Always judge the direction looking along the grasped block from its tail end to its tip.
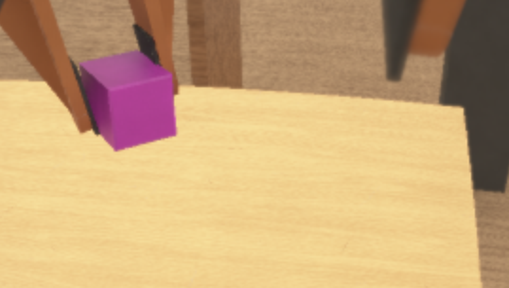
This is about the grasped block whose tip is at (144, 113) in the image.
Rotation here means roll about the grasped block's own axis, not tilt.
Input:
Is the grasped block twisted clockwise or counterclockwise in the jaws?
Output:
Counterclockwise
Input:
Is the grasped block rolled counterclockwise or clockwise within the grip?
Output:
Counterclockwise
